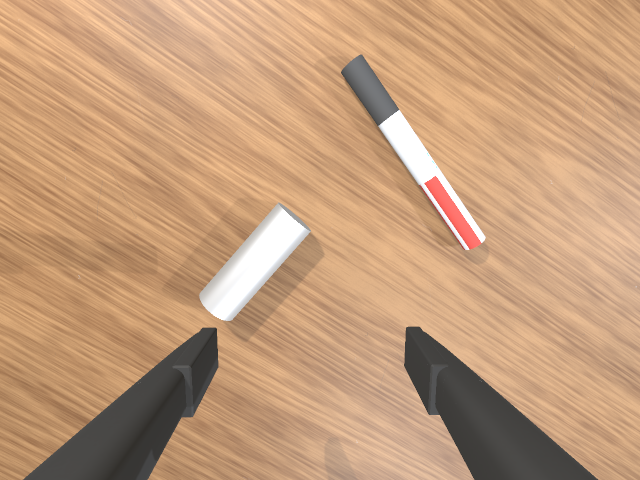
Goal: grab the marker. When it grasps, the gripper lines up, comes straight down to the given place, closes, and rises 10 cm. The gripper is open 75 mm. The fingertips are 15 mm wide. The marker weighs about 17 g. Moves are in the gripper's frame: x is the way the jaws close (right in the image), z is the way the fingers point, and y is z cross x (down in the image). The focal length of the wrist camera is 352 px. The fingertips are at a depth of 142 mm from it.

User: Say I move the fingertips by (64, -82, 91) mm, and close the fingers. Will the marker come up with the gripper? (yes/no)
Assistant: no

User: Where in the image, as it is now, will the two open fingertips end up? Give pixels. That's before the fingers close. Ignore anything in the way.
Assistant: (354, 156) and (473, 157)
